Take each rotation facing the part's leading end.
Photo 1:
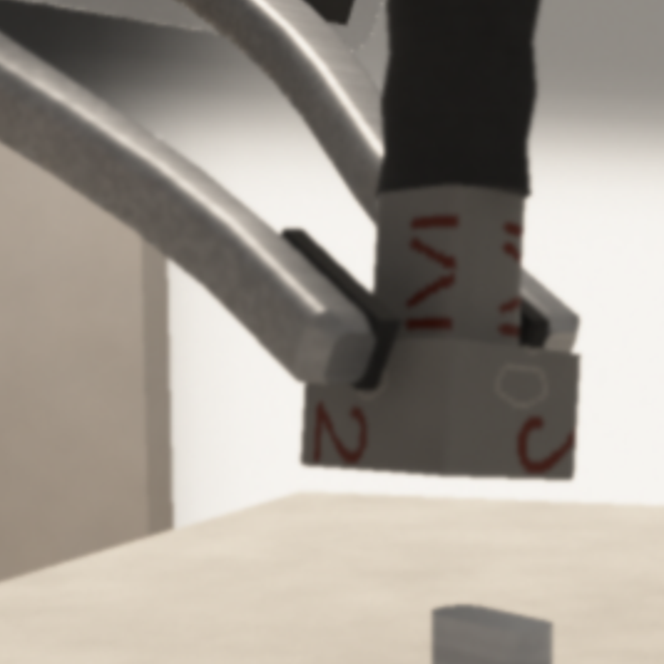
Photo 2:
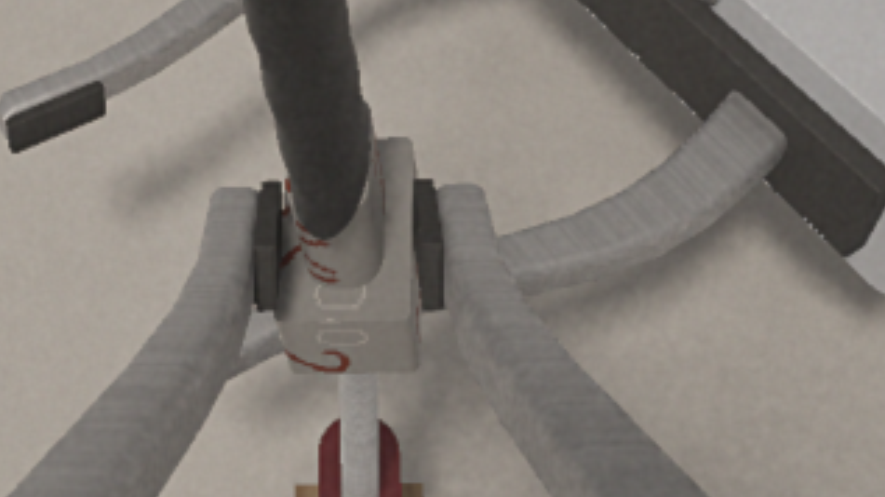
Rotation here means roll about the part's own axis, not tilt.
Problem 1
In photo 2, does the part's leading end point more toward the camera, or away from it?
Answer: away
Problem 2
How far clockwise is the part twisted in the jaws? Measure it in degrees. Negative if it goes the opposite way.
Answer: -3
